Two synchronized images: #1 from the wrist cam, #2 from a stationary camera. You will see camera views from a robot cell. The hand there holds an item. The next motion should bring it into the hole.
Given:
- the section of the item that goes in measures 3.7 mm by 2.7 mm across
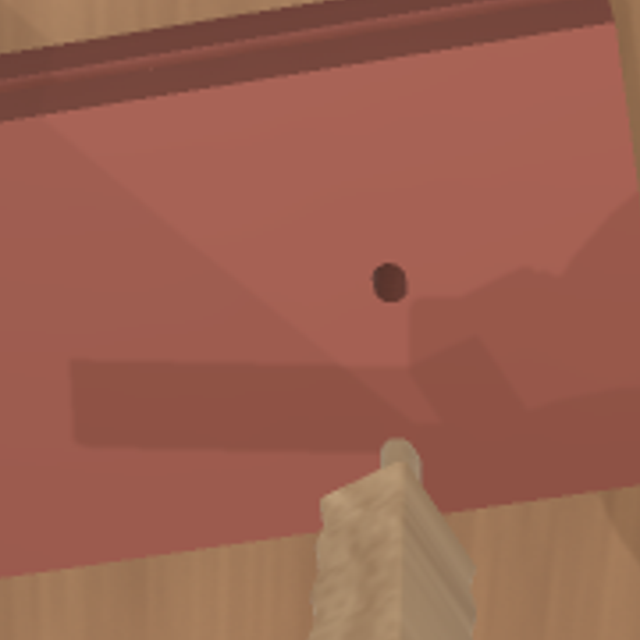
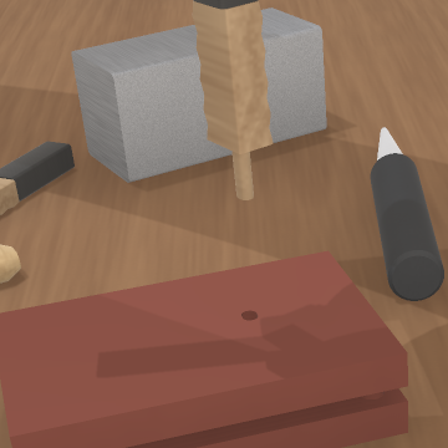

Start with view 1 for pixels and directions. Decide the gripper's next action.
Twist the item 19° clockwise, as seen from its rear end. Shift the item 1.3 mm left and 1.7 mm towards the camera. Then guide it straight in.
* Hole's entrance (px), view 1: (389, 283)
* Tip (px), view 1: (400, 456)
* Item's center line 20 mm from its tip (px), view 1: (395, 613)
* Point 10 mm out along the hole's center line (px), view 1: (388, 337)
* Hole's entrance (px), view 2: (249, 315)
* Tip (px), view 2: (245, 196)
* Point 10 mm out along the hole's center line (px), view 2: (245, 270)
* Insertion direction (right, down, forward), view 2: [0.06, 0.82, 0.57]
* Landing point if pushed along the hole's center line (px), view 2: (256, 318)
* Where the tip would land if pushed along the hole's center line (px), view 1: (403, 299)
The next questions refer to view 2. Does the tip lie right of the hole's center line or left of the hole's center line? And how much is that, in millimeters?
Right, 1.3 mm
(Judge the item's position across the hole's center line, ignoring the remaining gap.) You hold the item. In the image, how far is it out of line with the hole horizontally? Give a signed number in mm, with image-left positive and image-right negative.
-1.3 mm
